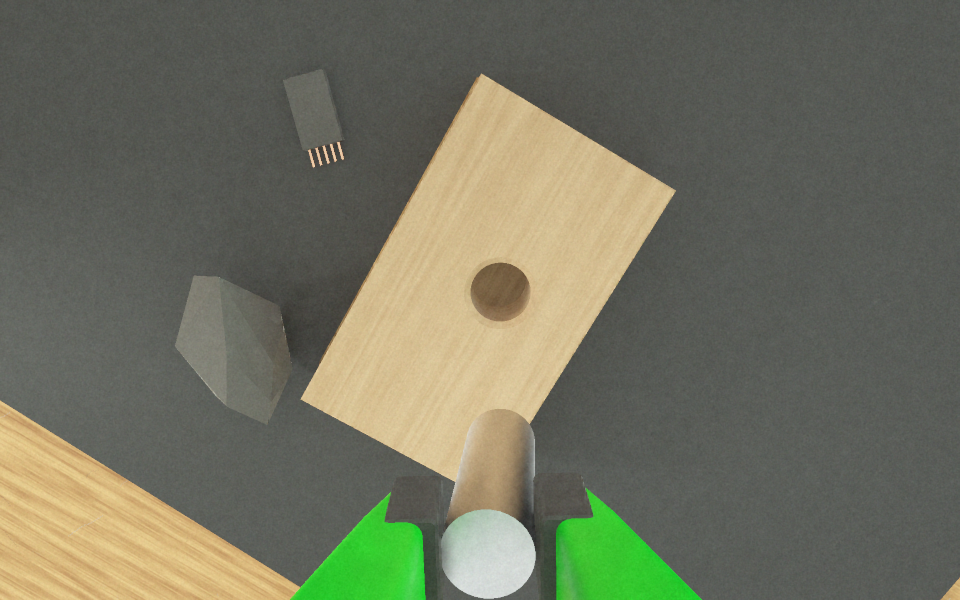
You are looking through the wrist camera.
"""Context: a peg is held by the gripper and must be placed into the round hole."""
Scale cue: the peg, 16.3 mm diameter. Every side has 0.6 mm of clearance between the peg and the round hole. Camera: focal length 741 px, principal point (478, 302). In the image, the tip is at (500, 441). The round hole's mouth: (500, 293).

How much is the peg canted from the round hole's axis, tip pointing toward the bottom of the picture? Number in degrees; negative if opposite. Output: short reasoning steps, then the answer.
Tip at (500, 441)
50 mm back along its center line: (488, 545)
If it were straight, that would be at (508, 554)
The difference has a component of 8.2 px toward the top of the picture
At about 5.25 px/mm, that's 8.2 / 5.25 = 1.6 mm
Its back end leans asin(1.6 / 50) = 2° that way, so its tip points toward the bottom of the picture
=> 2

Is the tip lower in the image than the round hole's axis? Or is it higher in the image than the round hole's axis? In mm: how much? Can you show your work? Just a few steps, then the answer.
Tip at (500, 441), round hole at (500, 293)
Gap along the axis ≈ 43.7 mm
Pushed straight in, it lands at (496, 383)
Its miss has a component of 90.1 px toward the bottom of the picture
Scale that way ≈ 3.3 px/mm
Offset = 90.1 / 3.3 = 27.3 mm
=> Lower, 27.3 mm

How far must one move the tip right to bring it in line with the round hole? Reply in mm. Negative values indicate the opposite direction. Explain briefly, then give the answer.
Tip at (500, 441), round hole at (500, 293)
Gap along the axis ≈ 43.7 mm
Pushed straight in, it lands at (496, 383)
Its miss has a component of 3.6 px left
Scale that way ≈ 3.41 px/mm
Offset = 3.6 / 3.41 = 1.1 mm
=> 1.1

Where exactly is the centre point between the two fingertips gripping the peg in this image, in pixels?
(488, 521)

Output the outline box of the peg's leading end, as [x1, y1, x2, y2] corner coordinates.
[466, 408, 534, 473]

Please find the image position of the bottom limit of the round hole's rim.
(500, 323)

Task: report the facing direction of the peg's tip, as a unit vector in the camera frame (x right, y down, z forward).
[0.07, -0.18, 0.98]

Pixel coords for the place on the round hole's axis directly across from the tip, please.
(506, 330)
